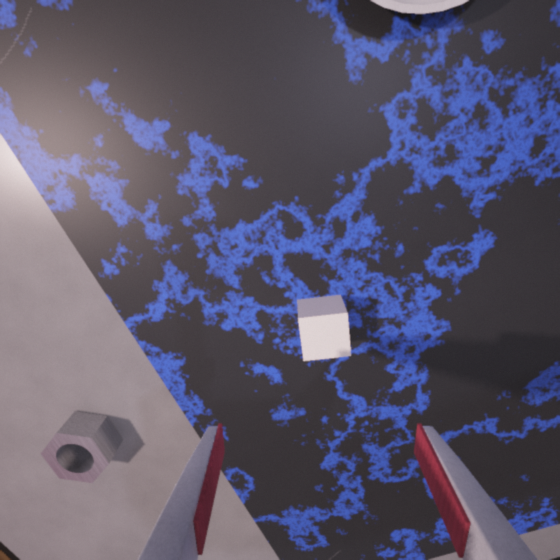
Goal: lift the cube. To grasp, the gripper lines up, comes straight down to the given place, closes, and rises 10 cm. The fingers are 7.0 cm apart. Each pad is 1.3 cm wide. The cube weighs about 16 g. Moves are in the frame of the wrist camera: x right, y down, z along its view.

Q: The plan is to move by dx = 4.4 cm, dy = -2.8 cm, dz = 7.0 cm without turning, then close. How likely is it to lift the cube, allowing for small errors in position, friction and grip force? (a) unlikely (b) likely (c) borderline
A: a

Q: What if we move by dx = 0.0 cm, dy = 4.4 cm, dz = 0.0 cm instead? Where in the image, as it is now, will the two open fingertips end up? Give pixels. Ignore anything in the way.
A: (223, 556) and (415, 558)

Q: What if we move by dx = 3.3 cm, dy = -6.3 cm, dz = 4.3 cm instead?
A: (304, 269) and (449, 267)
